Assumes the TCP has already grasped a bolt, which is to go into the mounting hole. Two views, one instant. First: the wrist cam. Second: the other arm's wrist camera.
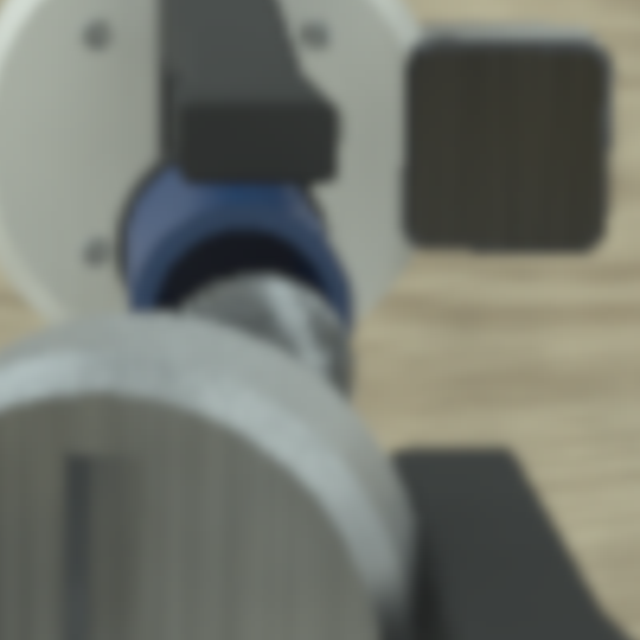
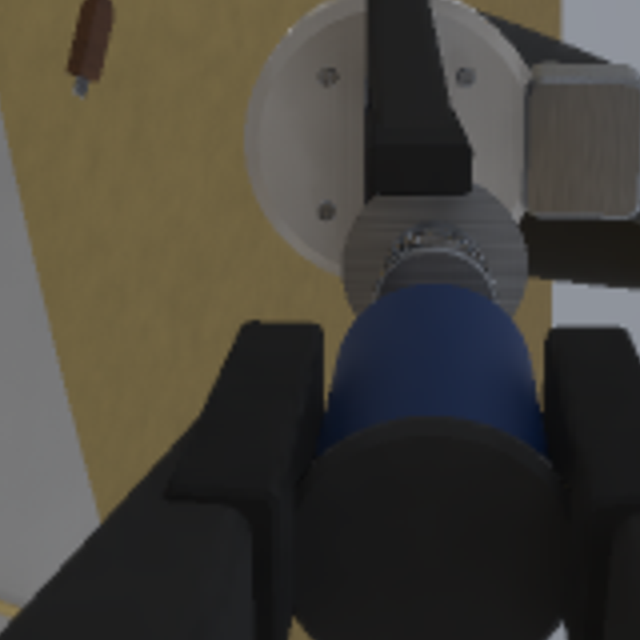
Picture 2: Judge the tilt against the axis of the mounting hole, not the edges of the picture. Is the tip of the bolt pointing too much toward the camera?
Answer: Yes
